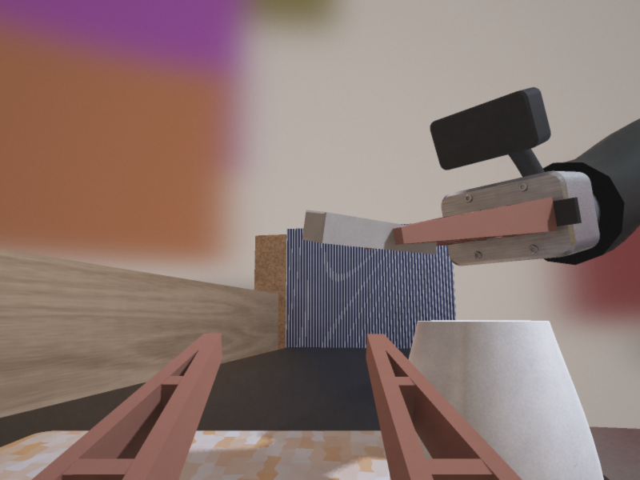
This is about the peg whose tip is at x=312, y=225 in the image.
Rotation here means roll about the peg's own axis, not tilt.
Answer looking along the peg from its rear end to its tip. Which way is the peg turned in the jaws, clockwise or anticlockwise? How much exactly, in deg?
Anticlockwise, 13.9 degrees
